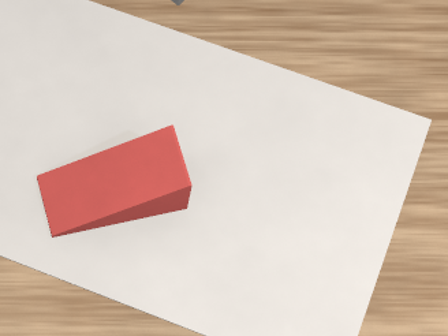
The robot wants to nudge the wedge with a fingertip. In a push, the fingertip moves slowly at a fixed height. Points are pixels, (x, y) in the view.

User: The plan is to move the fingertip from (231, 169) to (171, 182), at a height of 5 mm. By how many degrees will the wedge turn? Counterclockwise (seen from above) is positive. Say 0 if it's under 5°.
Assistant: 0
